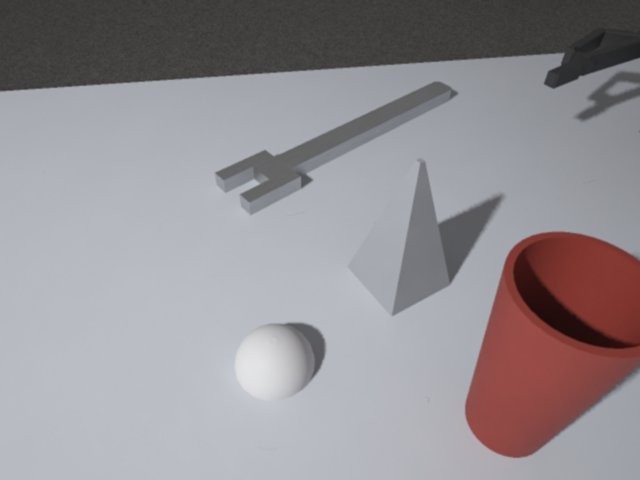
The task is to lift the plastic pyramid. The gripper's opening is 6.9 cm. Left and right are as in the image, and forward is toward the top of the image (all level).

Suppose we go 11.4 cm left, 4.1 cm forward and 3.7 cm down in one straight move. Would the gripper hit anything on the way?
No
